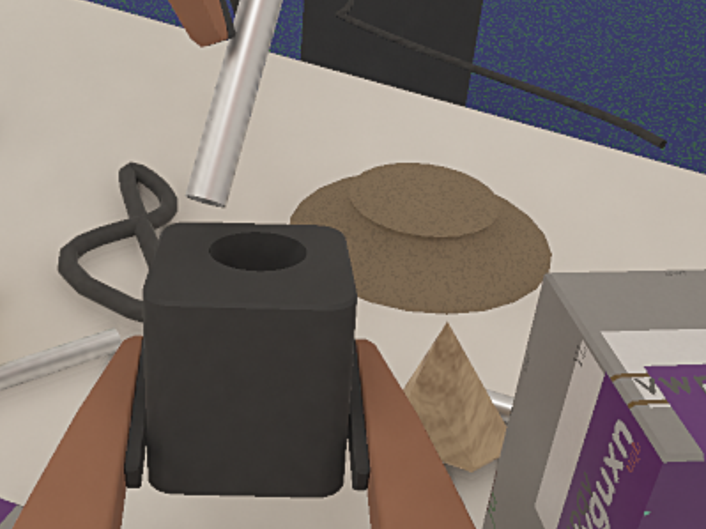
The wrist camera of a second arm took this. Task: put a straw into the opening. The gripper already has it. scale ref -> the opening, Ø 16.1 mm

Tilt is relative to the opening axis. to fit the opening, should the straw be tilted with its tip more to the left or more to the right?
right
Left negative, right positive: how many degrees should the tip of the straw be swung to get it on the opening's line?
14°
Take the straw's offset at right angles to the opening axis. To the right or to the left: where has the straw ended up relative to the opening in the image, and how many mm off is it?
To the left, 9 mm
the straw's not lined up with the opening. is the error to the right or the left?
to the left
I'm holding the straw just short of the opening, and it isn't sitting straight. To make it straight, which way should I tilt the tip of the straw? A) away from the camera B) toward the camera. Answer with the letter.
A
